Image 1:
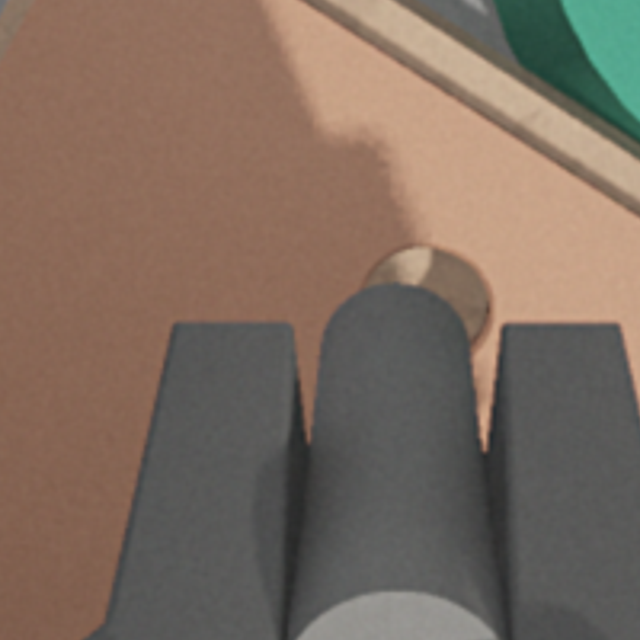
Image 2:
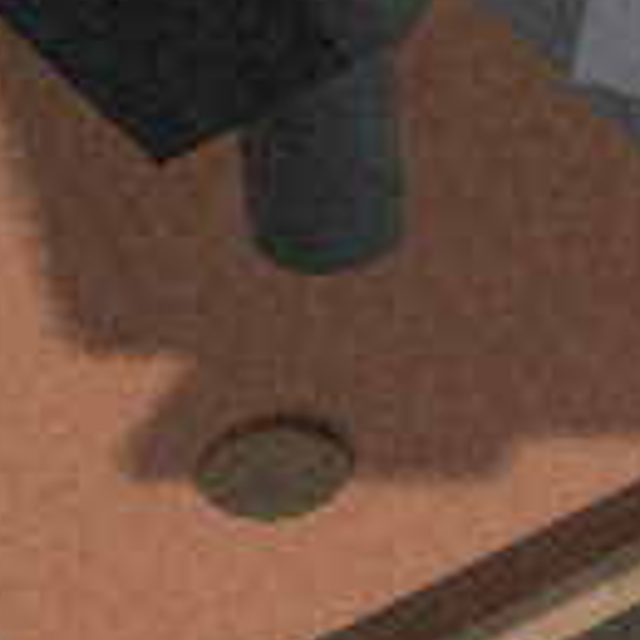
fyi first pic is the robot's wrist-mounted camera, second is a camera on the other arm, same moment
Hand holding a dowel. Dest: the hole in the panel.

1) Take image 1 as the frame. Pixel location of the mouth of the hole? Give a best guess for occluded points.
(425, 310)

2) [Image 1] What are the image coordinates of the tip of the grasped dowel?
(395, 353)

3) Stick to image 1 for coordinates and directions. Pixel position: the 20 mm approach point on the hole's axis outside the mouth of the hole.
(430, 415)

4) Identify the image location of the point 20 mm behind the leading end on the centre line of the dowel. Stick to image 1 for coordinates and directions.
(396, 493)

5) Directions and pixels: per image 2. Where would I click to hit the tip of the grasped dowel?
(328, 221)

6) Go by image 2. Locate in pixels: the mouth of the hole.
(273, 460)

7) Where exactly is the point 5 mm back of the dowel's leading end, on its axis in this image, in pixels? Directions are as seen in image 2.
(321, 160)

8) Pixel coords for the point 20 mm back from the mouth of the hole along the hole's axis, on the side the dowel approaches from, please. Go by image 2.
(246, 228)

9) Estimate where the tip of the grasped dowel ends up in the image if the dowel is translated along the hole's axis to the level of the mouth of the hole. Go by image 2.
(351, 455)

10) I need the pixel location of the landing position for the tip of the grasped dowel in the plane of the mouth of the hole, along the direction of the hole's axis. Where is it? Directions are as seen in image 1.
(395, 255)

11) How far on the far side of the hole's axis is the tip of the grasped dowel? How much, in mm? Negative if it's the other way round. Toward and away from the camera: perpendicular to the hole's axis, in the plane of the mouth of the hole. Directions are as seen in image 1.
-5

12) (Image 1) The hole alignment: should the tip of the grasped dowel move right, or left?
Right

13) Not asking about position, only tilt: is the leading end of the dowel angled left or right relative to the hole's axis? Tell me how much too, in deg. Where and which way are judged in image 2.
0.0°
